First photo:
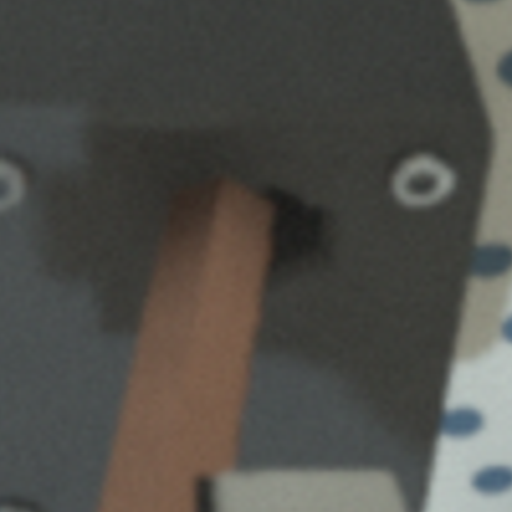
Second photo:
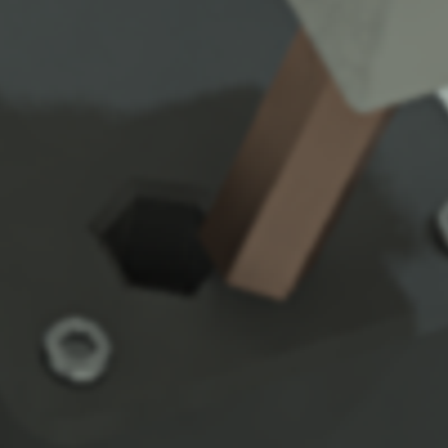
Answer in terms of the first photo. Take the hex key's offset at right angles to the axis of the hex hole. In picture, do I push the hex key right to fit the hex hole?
Yes
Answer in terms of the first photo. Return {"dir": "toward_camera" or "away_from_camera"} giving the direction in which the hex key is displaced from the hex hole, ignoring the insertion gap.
{"dir": "toward_camera"}
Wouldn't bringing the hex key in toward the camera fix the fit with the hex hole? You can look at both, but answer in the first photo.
No
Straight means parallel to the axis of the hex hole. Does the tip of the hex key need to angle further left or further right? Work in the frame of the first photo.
Further left
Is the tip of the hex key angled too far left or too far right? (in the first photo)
Too far right
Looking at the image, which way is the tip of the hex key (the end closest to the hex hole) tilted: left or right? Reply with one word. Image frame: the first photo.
right
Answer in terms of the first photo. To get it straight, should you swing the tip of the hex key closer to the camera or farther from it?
closer
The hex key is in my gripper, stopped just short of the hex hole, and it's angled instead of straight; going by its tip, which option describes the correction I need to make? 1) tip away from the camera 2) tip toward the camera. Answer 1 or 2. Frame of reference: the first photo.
2
